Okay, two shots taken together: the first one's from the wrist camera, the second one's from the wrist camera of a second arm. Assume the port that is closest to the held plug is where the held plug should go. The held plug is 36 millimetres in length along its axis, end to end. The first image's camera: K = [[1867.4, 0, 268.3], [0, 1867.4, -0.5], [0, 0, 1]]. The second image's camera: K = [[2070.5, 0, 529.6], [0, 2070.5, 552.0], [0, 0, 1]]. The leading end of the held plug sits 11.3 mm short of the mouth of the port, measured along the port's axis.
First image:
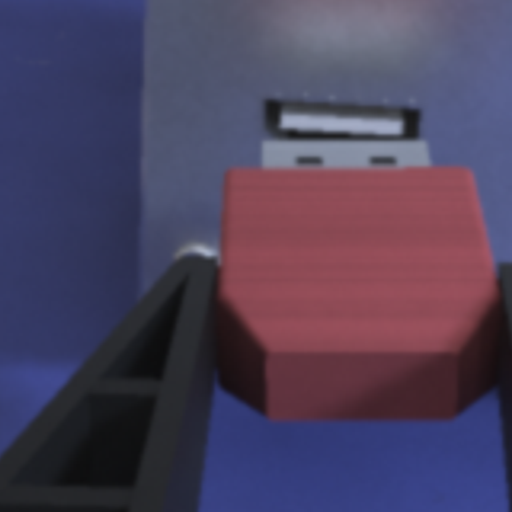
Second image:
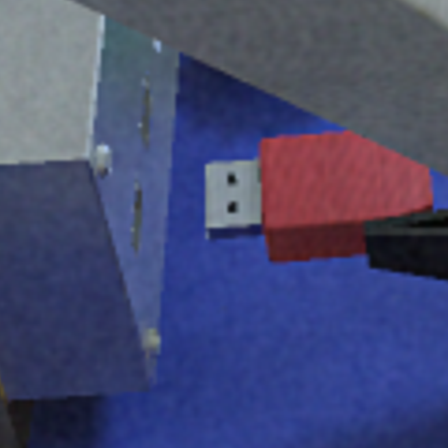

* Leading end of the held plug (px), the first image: [343, 163]
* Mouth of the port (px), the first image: [341, 128]
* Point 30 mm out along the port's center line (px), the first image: [335, 279]
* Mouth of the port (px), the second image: [137, 218]
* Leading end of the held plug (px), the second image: [207, 205]
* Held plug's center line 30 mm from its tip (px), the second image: [396, 189]
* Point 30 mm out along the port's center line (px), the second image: [326, 206]
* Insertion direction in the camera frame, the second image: [-1.00, 0.07, 0.00]
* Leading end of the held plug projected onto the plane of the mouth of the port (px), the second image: [135, 210]
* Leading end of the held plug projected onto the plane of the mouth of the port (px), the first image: [345, 113]

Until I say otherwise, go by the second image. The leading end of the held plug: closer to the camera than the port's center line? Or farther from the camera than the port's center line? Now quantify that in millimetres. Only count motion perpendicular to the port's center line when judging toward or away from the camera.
Closer, 0.8 mm

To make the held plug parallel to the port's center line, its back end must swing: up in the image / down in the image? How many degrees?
Down, 1°

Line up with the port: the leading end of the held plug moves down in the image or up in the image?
Down

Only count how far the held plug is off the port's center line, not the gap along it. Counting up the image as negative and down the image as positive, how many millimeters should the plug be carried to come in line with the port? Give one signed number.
+1.3 mm

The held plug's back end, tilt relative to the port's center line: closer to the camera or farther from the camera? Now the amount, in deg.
Farther, 3°

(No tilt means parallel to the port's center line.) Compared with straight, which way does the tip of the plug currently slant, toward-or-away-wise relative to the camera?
Toward the camera

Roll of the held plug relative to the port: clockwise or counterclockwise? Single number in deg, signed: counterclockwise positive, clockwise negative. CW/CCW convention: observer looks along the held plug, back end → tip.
3

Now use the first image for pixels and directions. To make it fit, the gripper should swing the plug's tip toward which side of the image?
Right

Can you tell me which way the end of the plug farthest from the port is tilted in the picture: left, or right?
Right
